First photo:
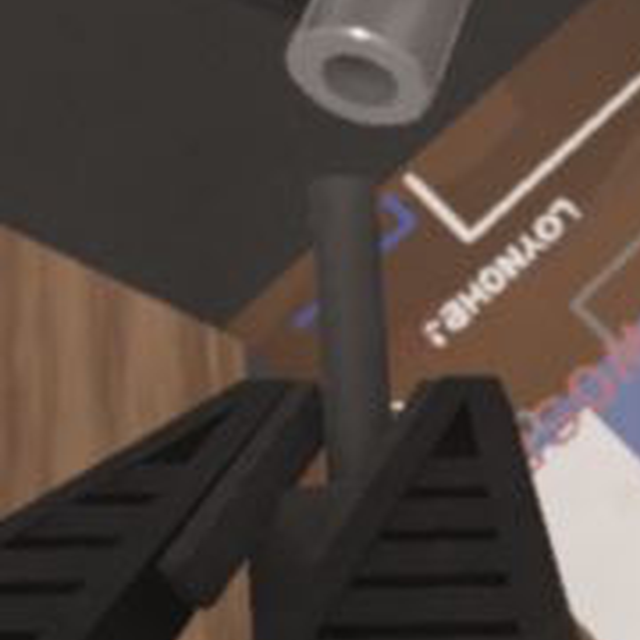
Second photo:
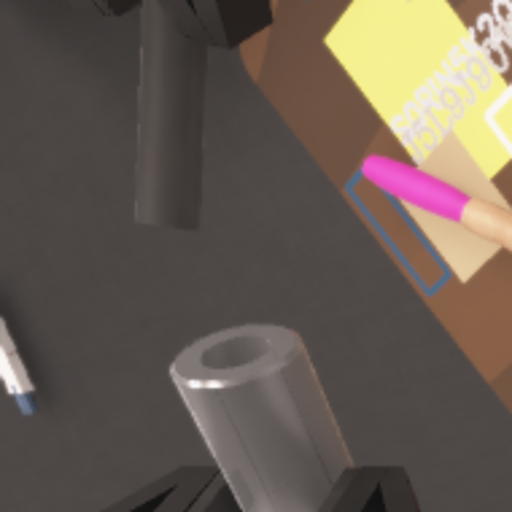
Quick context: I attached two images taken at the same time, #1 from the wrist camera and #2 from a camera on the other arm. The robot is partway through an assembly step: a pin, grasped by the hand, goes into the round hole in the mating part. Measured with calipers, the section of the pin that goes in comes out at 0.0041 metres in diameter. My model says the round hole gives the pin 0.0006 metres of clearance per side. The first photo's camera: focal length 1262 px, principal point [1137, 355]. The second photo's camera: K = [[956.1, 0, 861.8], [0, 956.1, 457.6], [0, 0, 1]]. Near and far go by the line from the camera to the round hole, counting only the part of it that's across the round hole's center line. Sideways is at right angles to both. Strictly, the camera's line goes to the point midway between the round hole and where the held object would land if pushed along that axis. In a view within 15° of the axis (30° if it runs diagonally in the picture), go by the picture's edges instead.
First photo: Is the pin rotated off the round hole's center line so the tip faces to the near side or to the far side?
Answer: Near side
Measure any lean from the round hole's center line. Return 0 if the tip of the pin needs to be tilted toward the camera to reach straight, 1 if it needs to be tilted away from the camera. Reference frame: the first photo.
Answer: 1
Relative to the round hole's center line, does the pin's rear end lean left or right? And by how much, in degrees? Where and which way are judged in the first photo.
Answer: 21 degrees right
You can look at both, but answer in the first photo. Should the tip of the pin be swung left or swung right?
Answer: It should be swung right.
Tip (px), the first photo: [343, 184]
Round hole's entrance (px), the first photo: [359, 81]
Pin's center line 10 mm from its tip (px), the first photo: [352, 322]
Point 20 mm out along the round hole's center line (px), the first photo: [273, 285]
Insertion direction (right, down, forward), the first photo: [-0.08, -0.80, 0.59]
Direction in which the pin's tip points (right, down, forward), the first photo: [-0.13, -0.98, 0.11]
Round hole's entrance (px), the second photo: [235, 351]
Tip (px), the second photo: [168, 226]
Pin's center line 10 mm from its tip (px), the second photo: [173, 91]
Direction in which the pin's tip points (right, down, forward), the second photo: [-0.17, 0.97, 0.17]
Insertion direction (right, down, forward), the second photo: [-0.01, 0.79, 0.62]
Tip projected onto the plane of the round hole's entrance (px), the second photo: [224, 345]
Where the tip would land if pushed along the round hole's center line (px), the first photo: [384, 82]
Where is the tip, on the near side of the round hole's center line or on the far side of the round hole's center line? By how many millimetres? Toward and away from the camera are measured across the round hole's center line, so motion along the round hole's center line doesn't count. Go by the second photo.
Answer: 1.7 mm to the far side
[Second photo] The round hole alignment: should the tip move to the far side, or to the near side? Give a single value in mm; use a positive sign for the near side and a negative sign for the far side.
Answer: 1.7
